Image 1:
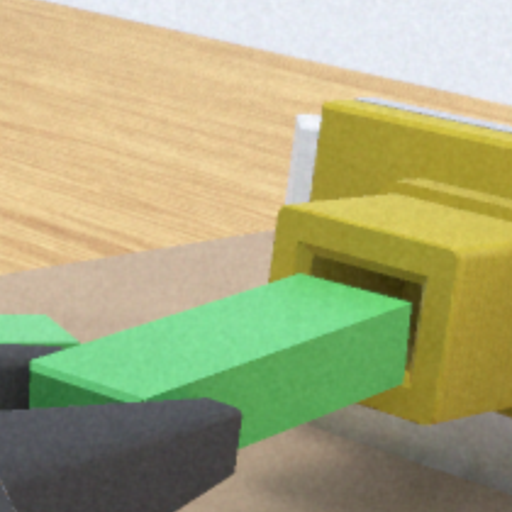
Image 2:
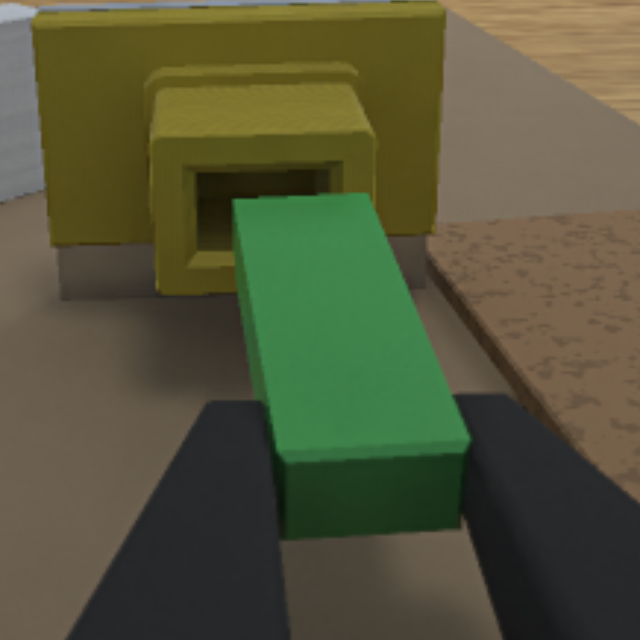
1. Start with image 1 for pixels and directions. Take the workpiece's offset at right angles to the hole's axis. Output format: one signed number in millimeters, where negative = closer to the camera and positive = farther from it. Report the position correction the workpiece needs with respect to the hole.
4.5
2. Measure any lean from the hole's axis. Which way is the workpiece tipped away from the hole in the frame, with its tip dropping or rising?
rising
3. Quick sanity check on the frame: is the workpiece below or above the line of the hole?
Below
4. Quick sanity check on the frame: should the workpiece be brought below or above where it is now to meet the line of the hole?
Above
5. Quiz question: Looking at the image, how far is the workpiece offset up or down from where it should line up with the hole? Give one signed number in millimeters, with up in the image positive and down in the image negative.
-1.9 mm
